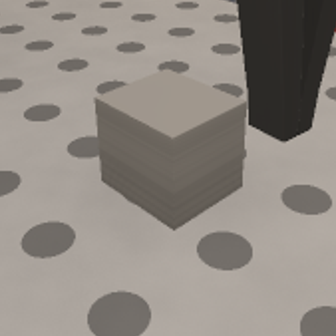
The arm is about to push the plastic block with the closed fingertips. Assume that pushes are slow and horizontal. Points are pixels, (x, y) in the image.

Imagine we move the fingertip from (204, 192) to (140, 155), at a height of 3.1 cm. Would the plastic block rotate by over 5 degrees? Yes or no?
Yes
